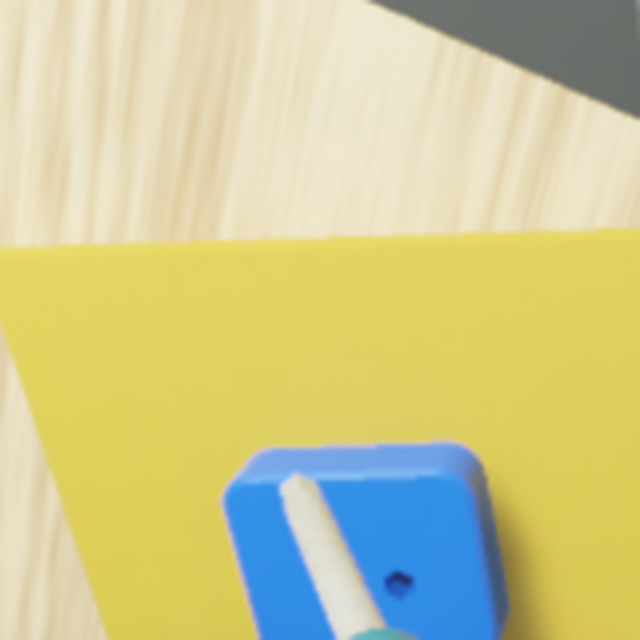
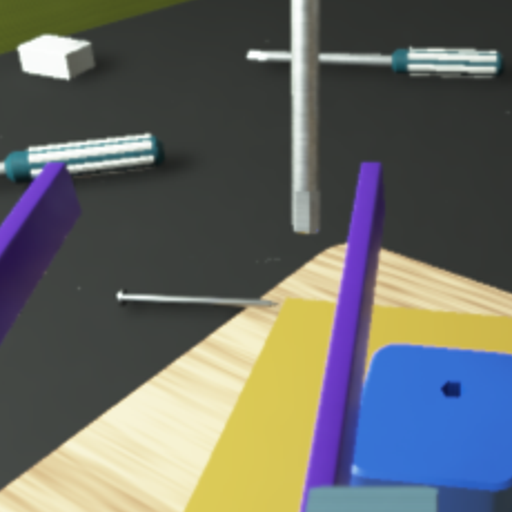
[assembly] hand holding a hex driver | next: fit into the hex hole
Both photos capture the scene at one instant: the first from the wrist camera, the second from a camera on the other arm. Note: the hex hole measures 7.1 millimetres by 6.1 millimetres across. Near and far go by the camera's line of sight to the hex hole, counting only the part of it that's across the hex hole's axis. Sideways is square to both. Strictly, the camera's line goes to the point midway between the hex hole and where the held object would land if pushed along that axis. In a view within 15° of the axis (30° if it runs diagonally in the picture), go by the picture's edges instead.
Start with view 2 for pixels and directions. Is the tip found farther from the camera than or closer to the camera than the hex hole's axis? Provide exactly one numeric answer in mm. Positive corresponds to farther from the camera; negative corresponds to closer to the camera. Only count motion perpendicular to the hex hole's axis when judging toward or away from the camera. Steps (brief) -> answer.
View 2: tip at (306, 231), hex hole at (453, 389)
View 1: tip at (299, 492), hex hole at (400, 585)
Let g be the gap along the axis, d the offset away from view 2's camera, and s the offset to the right in view 2
s ≈ -35.8 mm
In view 2 it looks 35.8 mm out along the axis: 0.75 g + 0.66 d + 0.07 s = 35.8
In view 1 it looks -6.5 mm out along the axis: 0.45 g - 0.63 d + 0.64 s = -6.5
Solving: g = 45.4 mm, d = 6.4 mm
So: 6.4

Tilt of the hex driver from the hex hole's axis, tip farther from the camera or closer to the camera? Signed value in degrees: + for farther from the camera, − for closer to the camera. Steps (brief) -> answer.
If it were straight, the hex driver would be seen about 59° from end-on
It's seen about 80° from end-on
Its tail end leans 80 - 59 = 21° farther from the camera, so its tip points closer to the camera
So: -21

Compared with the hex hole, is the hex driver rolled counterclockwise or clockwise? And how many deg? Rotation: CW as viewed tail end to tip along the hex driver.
Can't tell exactly from this view: somewhere between 25° clockwise and 6° counterclockwise. A closer look or another angle would help.

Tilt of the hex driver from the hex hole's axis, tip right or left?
Left

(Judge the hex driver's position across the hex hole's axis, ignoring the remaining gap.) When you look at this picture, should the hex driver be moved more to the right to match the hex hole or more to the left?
right

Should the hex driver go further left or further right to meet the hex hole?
right

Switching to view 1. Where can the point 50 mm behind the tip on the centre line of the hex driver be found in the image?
(343, 590)

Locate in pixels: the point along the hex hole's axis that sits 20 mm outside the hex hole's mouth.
(380, 627)

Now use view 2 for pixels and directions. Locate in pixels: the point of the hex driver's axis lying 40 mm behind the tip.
(305, 61)

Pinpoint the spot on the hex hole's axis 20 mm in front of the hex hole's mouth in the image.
(455, 328)

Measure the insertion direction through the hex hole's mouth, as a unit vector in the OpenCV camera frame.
[-0.03, 0.87, 0.49]

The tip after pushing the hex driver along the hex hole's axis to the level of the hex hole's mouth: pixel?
(316, 378)

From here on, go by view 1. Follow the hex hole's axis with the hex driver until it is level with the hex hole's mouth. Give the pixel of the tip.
(358, 408)
